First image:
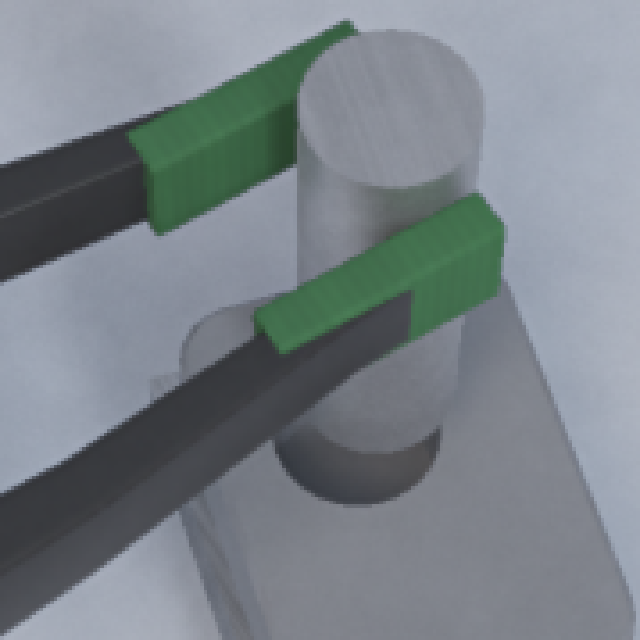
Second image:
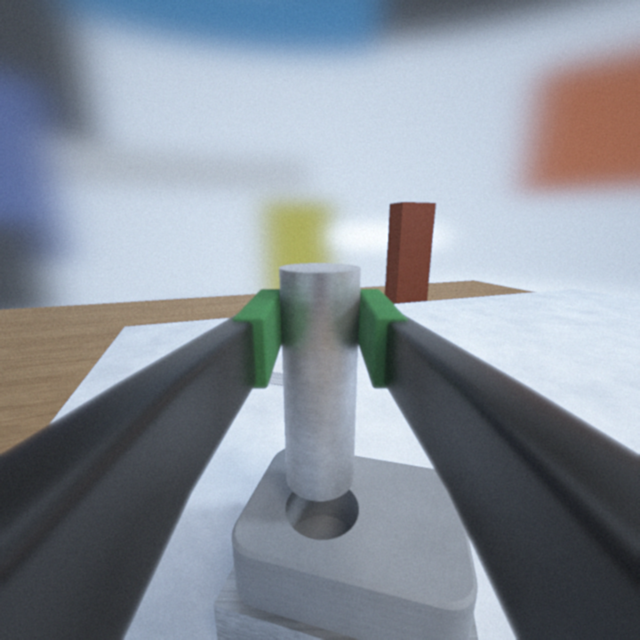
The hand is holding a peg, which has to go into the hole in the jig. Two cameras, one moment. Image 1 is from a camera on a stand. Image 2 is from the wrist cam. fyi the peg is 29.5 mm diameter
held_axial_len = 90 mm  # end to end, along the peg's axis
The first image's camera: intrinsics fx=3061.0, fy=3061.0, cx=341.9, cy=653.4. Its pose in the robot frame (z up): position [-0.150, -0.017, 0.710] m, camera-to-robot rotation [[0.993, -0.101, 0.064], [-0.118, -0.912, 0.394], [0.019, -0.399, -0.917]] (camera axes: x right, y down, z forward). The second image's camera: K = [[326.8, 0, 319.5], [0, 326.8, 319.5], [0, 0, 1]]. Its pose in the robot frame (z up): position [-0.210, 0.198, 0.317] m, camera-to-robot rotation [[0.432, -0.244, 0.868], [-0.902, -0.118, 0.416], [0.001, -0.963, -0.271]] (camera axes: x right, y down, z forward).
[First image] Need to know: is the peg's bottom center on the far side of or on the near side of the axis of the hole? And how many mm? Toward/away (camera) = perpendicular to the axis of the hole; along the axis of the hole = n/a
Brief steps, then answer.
The first image: bottom at [375, 381], hole at [356, 429]
The second image: bottom at [320, 474], hole at [322, 506]
Let g be the gap along the axis, d the offset away from the first image's camera, and s the offset to the right in the first image
s ≈ 3.0 mm
In the first image it looks 9.0 mm out along the axis: 0.47 g + 0.89 d = 9.0
In the second image it looks 12.3 mm out along the axis: 0.7 g + 0.41 d + 0.59 s = 12.3
Solving: g = 13.2 mm, d = 3.1 mm
So: Far side, 3.1 mm
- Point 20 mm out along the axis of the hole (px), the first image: [359, 378]
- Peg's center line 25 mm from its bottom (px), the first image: [379, 313]
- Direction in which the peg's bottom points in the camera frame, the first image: [-0.02, 0.40, 0.92]
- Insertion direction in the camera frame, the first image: [-0.02, 0.40, 0.92]
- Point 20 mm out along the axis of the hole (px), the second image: [322, 467]
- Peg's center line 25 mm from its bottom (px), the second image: [320, 423]
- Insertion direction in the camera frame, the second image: [0.00, 0.96, 0.27]
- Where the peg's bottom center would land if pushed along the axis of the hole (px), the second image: [320, 498]
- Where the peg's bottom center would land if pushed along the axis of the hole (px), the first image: [373, 414]
